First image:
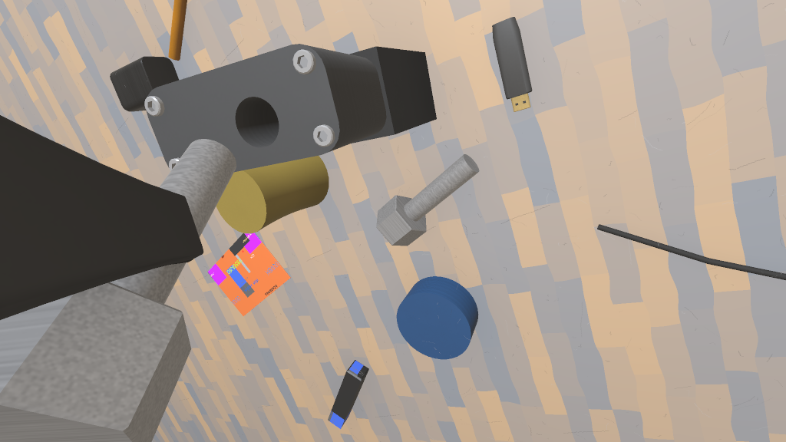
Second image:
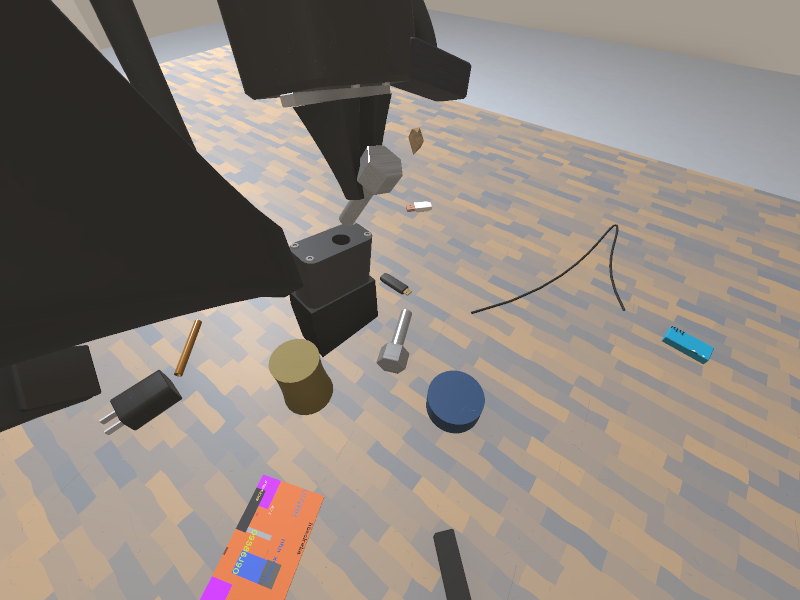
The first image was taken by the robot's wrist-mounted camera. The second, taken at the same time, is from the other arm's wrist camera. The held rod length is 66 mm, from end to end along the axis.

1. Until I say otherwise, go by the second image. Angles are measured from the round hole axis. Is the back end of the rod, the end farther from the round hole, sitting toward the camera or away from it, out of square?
Toward the camera
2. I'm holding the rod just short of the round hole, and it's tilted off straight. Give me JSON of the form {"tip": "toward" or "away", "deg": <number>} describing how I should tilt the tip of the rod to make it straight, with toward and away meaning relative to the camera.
{"tip": "toward", "deg": 19}
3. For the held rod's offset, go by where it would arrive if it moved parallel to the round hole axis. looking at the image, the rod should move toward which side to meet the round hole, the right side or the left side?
the left side
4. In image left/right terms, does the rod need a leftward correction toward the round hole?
Yes
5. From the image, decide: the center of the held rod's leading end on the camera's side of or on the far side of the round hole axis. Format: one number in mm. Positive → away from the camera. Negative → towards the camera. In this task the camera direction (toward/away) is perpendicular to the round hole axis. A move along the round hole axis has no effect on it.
-6.1
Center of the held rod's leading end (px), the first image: (212, 158)
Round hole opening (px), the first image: (256, 122)
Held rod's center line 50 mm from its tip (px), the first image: (105, 332)
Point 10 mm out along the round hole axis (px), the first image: (236, 125)
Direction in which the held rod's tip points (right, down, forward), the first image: [0.02, -0.72, 0.70]
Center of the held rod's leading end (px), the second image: (346, 220)
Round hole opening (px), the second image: (341, 239)
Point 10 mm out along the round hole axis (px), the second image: (341, 229)
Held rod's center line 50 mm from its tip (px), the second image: (374, 176)
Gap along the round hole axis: 22.8 mm
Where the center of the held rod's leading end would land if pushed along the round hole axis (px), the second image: (346, 243)
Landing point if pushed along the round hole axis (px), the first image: (262, 146)
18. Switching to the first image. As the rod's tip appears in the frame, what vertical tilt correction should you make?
Tip tilted down
